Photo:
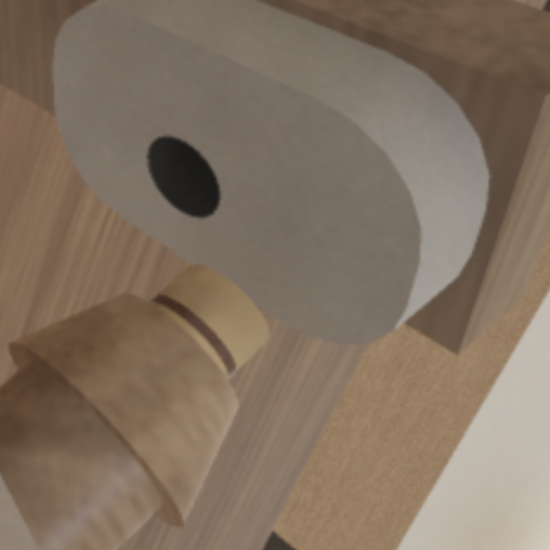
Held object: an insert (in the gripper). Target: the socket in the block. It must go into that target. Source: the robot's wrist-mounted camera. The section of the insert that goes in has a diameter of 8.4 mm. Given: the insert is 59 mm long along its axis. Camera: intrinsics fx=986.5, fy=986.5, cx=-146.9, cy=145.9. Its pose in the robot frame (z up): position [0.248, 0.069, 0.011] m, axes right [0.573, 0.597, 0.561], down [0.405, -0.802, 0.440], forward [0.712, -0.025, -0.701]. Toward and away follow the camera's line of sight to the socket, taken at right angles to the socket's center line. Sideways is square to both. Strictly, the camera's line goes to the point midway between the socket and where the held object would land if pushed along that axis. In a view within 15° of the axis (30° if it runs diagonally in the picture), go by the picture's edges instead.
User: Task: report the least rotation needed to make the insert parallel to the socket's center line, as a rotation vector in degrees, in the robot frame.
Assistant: [-1, 1, -16]

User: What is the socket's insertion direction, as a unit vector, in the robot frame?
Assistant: [0.55, 0.84, 0.00]

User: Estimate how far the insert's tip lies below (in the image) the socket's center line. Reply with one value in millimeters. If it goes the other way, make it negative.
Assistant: 10.8

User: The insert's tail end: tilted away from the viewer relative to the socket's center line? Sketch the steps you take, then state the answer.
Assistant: If it were straight, the insert would be seen about 56° from end-on
It's seen about 70° from end-on
Its tail end leans 70 - 56 = 14° away from the viewer, so its leading end points toward the viewer
Answer: Yes

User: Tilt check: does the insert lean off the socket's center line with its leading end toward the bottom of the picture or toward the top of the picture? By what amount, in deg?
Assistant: 7° up

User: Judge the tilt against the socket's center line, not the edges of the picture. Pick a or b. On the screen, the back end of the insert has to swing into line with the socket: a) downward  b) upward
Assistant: b

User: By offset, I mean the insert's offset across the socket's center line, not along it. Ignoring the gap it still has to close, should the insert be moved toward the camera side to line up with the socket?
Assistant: No

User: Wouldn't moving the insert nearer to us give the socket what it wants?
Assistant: No

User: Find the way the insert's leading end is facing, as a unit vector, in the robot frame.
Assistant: [0.30, 0.95, 0.02]
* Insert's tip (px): (228, 301)
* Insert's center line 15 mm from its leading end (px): (97, 426)
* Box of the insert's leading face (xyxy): [189, 264, 269, 338]
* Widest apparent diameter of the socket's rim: 94 px
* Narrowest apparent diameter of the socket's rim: 56 px
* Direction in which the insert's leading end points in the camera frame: [0.76, -0.63, 0.18]
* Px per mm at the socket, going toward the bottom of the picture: 10.8
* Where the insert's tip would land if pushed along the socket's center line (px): (301, 246)
